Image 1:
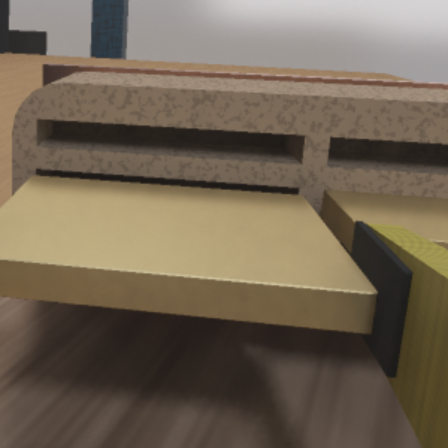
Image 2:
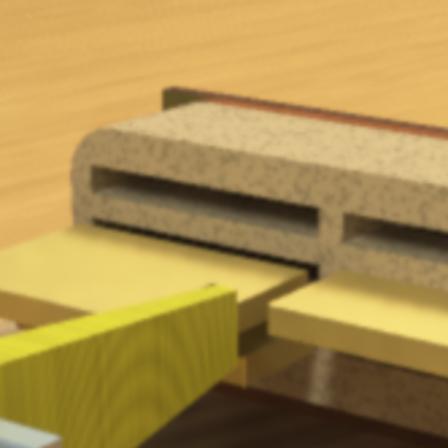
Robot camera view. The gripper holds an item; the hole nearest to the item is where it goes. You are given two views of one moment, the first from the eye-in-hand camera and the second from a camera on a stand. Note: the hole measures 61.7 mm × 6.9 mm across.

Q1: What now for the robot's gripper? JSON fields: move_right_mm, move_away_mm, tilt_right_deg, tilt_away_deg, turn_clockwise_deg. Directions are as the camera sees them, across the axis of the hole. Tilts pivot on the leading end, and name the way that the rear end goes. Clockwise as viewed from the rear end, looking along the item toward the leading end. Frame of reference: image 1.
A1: {"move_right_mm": 0.0, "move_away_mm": -0.2, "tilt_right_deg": 0, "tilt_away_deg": 0, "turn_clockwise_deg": 0}
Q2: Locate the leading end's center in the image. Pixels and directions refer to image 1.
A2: (162, 198)
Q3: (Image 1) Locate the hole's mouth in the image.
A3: (163, 192)
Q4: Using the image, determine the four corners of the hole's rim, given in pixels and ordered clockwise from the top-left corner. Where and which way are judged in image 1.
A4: (35, 168), (299, 187), (296, 216), (35, 195)
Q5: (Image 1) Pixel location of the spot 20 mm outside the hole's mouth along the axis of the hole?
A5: (161, 221)
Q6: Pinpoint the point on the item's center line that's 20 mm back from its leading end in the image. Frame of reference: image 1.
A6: (160, 230)
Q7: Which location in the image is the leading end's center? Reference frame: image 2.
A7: (190, 260)
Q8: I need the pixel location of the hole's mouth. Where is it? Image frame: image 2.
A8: (201, 254)
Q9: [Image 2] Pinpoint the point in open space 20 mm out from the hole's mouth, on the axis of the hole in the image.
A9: (143, 277)
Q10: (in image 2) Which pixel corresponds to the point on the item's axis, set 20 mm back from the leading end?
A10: (130, 284)
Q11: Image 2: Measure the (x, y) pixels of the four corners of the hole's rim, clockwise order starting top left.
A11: (92, 217), (319, 264), (319, 295), (93, 246)
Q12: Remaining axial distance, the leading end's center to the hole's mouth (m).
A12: 0.0041 m
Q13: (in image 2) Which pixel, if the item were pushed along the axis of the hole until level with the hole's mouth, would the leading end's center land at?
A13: (201, 255)
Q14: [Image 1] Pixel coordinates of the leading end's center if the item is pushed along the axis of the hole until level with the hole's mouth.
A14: (163, 192)
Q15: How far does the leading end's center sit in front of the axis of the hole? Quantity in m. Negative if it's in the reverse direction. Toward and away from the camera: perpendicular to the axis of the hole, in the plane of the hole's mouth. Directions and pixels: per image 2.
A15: -0.0001
